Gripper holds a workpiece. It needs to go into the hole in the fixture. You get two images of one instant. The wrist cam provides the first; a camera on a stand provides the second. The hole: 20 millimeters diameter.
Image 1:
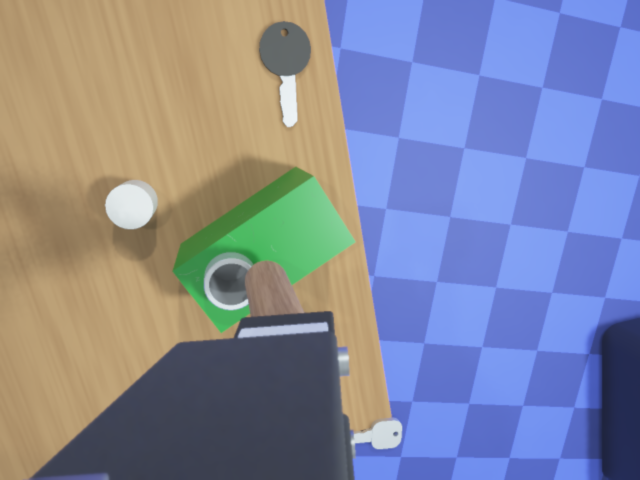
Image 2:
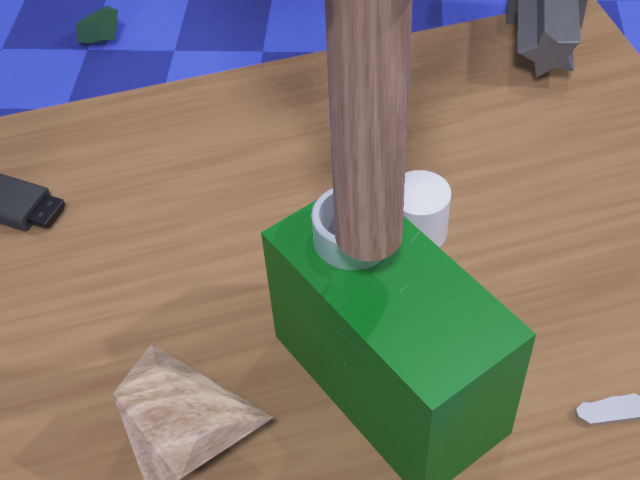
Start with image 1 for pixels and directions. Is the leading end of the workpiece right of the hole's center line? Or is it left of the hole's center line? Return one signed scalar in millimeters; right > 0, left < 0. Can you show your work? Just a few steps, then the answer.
Tip at [266, 281], hole at [231, 284]
Gap along the axis ≈ 7.4 mm
Pushed straight in, it lands at [264, 276]
Its miss has a component of 34.2 px right
Scale that way ≈ 2.22 px/mm
Offset = 34.2 / 2.22 = 15.4 mm
Answer: +15.4

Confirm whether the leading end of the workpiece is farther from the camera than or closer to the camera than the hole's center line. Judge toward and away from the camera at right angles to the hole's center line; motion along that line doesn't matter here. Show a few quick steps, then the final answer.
Image 1: tip at [266, 281], hole at [231, 284]
Image 2: tip at [368, 234], hole at [352, 213]
Let g be the gap along the axis, d the offset away from image 1's camera, and s the offset to the right in image 1
s ≈ 15.4 mm
In image 1 it looks 0.0 mm out along the axis: 0.3 g + 0.95 d - 0.1 s = 0.0
In image 2 it looks -6.2 mm out along the axis: 0.66 g - 0.18 d - 0.73 s = -6.2
Solving: g = 7.4 mm, d = -0.7 mm
Answer: closer
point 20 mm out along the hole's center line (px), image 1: [232, 299]
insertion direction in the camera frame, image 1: [-0.19, -0.24, 0.95]
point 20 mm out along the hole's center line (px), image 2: [351, 165]
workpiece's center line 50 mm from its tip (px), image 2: [368, 99]
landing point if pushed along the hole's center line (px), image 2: [368, 251]
